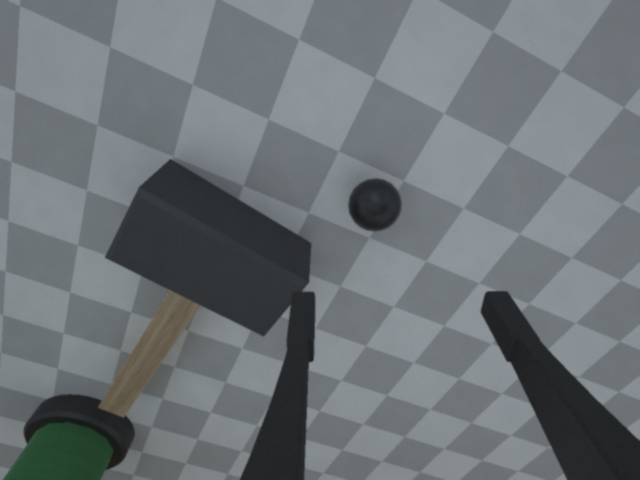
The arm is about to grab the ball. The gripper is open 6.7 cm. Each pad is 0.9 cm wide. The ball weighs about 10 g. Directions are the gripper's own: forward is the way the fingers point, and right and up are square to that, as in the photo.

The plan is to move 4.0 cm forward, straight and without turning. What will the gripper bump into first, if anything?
Nothing
